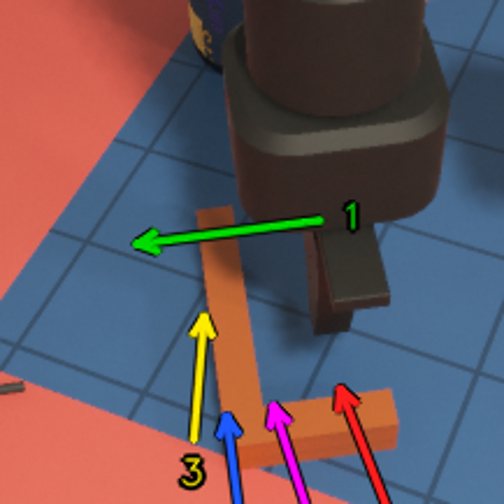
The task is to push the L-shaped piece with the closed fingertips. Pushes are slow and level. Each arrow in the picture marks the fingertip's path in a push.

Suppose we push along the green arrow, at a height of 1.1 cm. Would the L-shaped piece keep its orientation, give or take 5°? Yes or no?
No
